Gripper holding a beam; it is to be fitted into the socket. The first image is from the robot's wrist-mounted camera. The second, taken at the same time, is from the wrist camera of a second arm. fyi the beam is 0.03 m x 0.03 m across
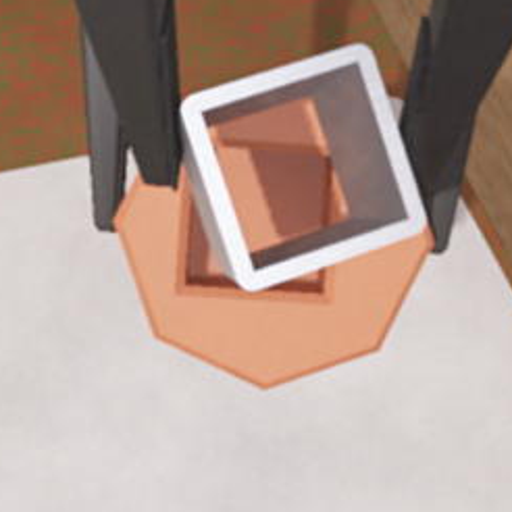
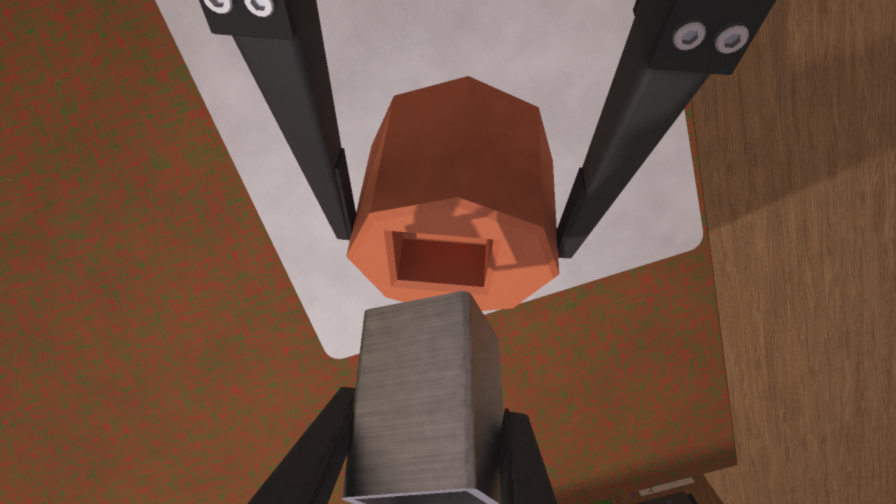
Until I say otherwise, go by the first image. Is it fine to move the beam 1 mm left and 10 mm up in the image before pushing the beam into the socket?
Not yet. That move goes the wrong way. Tilt the beam's tail end 5° left and 4° down in the image, pivoting on its tip. Twist it 22° clockwise, as seen from its tail end. Shift the beam 1 mm left and 10 mm down in the image. Then guide it straight in.
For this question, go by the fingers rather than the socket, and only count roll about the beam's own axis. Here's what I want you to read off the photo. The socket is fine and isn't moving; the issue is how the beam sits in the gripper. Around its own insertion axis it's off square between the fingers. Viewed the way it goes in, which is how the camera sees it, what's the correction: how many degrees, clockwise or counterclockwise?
23 degrees clockwise
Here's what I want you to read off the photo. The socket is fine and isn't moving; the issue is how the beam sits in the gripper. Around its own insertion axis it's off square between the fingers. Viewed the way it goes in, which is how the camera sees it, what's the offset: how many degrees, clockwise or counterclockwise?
23 degrees counterclockwise
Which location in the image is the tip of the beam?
(269, 177)
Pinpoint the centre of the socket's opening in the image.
(260, 221)
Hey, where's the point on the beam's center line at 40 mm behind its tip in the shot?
(301, 167)
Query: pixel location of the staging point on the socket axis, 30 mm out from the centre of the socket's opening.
(265, 232)
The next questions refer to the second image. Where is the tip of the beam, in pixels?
(434, 326)
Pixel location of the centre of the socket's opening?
(441, 265)
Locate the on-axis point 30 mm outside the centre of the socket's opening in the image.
(432, 352)
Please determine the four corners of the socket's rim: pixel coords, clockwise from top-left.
(390, 234), (493, 243), (483, 292), (396, 284)
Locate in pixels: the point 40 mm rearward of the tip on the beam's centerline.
(431, 481)
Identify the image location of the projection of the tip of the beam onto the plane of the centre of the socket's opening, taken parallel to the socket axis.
(442, 248)
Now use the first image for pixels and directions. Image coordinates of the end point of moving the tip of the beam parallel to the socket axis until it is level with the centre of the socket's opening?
(264, 173)
